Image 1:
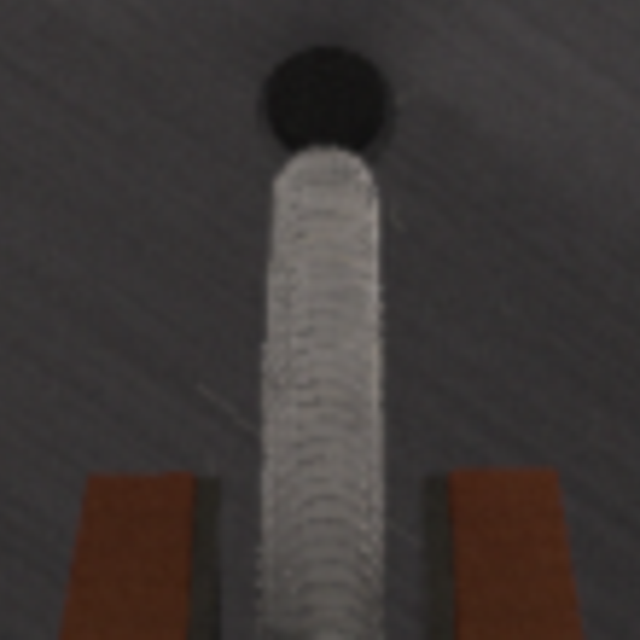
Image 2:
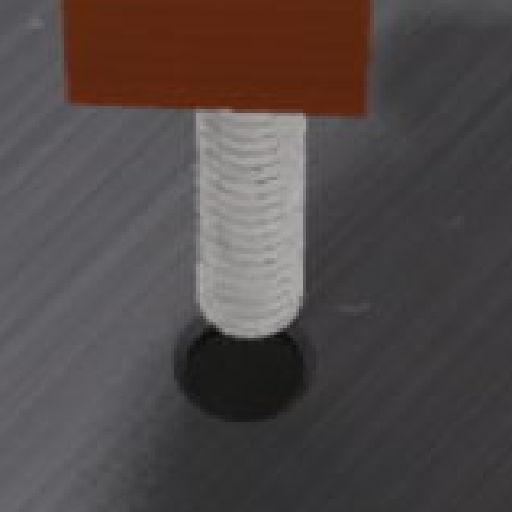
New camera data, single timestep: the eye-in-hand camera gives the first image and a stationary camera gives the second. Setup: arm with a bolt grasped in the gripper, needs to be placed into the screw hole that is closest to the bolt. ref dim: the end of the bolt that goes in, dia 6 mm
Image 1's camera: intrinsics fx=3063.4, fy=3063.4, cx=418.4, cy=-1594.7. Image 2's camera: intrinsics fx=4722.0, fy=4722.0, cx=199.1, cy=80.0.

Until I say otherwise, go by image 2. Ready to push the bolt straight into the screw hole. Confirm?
Yes. It's lined up and straight, so slide it straight in.
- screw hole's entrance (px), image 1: (326, 114)
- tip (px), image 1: (324, 195)
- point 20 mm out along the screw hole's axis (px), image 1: (324, 358)
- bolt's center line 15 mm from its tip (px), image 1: (323, 388)
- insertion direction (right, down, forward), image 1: [-0.03, -0.07, 1.00]
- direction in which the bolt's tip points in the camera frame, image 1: [-0.03, -0.07, 1.00]
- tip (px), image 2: (250, 296)
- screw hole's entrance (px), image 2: (244, 361)
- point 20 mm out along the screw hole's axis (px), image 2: (244, 155)
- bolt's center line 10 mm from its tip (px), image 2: (250, 192)
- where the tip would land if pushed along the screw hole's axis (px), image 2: (250, 363)
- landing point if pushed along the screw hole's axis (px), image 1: (324, 120)
